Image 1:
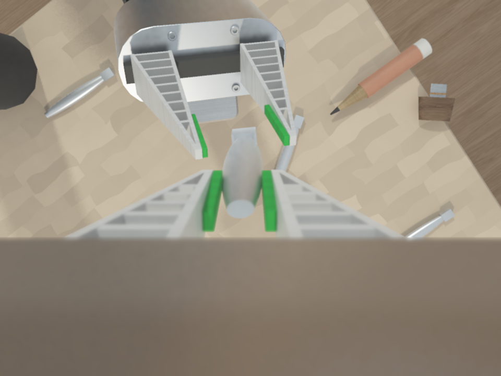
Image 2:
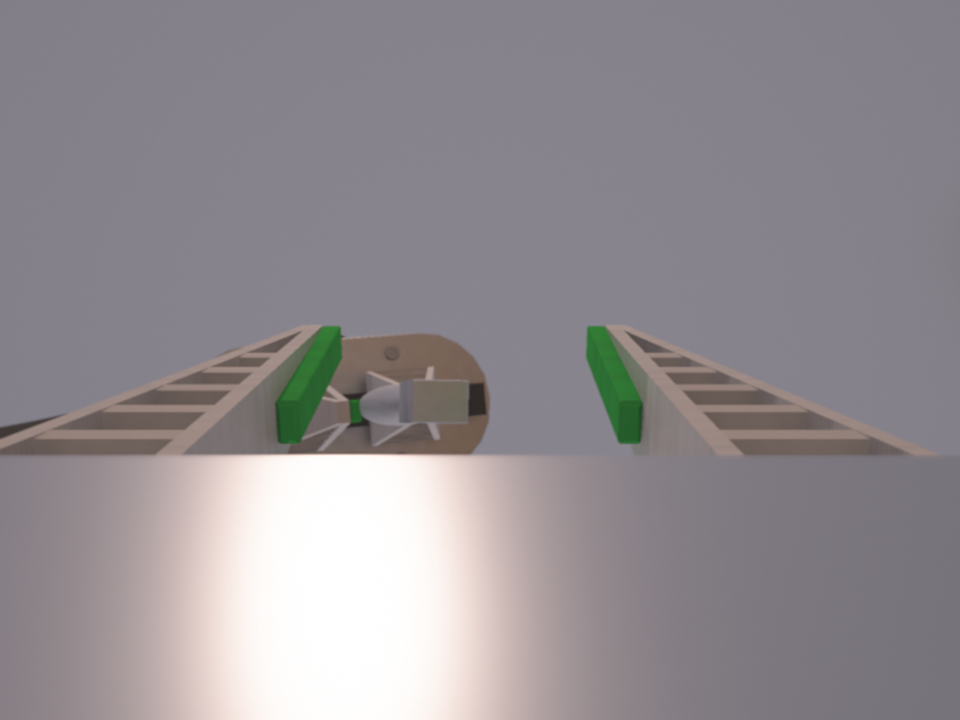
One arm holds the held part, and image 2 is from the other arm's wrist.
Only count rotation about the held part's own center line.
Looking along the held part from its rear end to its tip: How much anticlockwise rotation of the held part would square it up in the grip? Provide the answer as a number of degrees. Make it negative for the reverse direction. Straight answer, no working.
-6

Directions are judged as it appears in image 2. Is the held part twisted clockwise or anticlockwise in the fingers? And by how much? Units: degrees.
Clockwise, 6°

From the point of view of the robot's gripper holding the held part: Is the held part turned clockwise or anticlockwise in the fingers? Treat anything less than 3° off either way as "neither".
Anticlockwise

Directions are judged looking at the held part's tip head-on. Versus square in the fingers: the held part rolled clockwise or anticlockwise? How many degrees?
Clockwise, 6°
